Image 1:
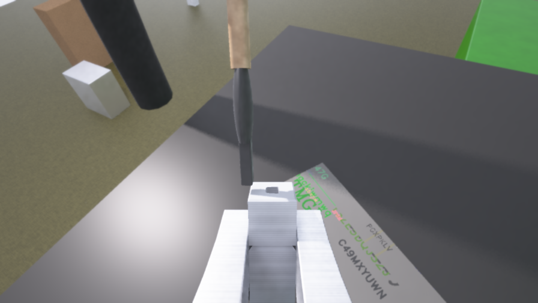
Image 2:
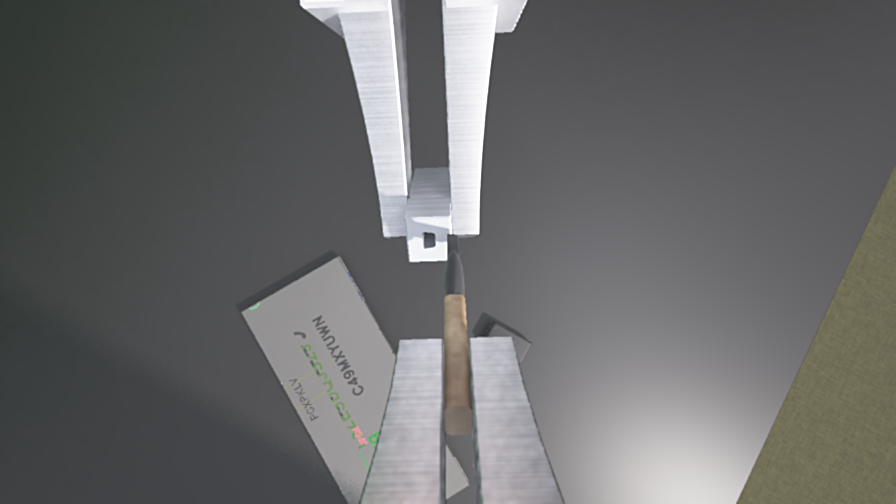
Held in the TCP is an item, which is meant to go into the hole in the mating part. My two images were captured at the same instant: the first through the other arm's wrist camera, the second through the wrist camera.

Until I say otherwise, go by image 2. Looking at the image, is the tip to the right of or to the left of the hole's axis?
Right

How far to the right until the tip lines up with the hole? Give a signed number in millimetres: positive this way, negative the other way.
-5.5

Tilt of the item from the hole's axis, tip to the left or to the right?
Left

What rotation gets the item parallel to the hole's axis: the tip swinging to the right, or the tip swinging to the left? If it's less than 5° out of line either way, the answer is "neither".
neither

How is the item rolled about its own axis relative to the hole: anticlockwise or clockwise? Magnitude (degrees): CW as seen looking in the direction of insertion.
Clockwise, 1°

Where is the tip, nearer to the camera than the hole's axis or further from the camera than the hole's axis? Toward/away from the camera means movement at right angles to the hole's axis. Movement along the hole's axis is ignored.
Nearer

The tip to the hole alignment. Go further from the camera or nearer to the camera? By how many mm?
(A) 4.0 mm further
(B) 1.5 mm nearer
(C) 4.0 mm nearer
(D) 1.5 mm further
D

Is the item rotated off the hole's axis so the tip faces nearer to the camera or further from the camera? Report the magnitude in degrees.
Further, 1°
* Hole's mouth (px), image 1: (272, 189)
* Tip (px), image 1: (247, 182)
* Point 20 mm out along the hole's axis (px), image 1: (272, 103)
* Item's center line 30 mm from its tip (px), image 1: (239, 43)
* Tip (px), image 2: (452, 240)
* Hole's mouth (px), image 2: (428, 240)
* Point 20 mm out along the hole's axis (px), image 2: (423, 291)
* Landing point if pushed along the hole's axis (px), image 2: (452, 236)
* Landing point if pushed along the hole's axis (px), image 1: (247, 191)
